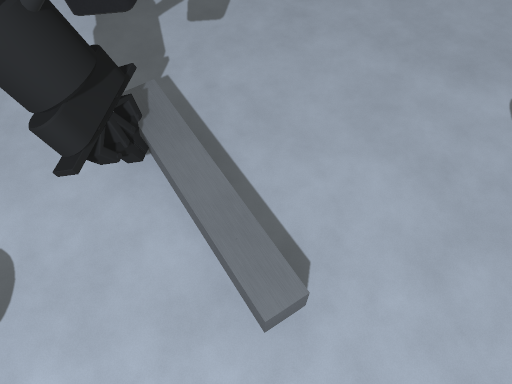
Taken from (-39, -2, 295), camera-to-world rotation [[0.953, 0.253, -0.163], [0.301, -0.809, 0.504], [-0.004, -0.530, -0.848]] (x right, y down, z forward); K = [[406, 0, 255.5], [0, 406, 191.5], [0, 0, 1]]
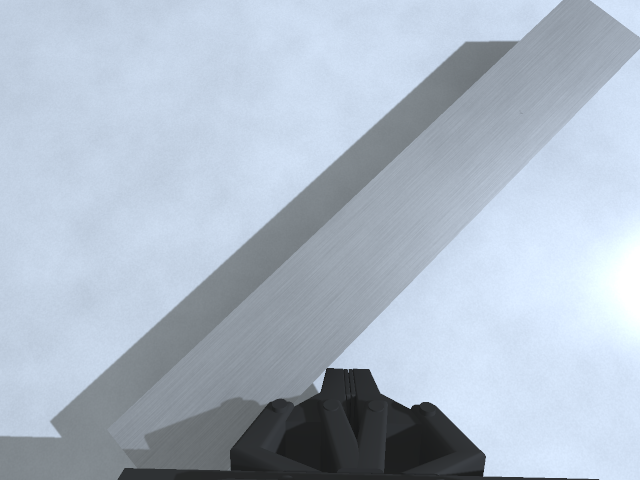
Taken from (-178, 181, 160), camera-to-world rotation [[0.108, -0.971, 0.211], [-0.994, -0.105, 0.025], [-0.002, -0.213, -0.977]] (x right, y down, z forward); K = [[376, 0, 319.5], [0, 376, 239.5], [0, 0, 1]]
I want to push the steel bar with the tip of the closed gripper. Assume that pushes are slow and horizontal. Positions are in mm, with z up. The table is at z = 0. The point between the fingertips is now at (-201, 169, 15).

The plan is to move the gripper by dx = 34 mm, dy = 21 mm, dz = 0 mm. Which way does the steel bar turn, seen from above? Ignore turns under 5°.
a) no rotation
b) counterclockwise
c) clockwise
c

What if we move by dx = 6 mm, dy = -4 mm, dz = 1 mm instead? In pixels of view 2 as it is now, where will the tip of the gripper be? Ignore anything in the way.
(361, 373)

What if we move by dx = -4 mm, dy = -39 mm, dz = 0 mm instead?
(455, 415)

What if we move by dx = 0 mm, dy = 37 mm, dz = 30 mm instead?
(226, 394)

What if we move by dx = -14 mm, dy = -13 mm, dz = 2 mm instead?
(381, 437)

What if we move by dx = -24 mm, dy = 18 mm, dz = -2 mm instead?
(290, 455)
